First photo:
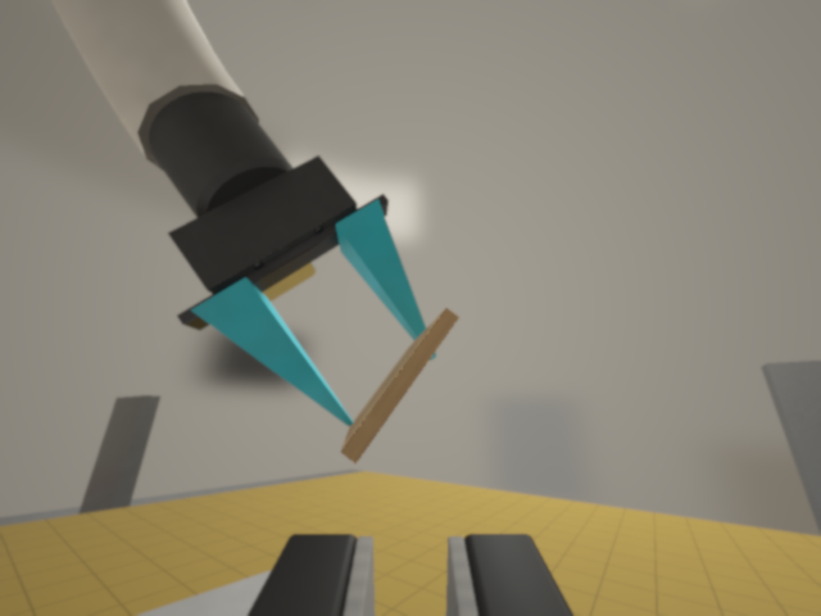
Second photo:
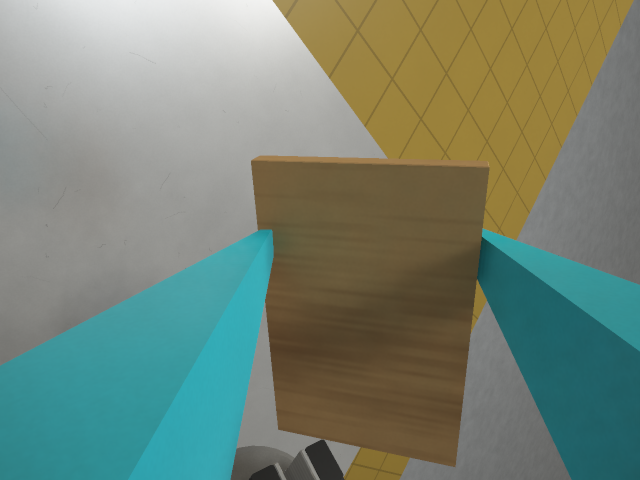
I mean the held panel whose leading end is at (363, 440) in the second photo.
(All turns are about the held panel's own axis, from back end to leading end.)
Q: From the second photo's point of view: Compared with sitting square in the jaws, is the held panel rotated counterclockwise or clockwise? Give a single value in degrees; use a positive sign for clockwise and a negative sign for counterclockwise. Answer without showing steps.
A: 15
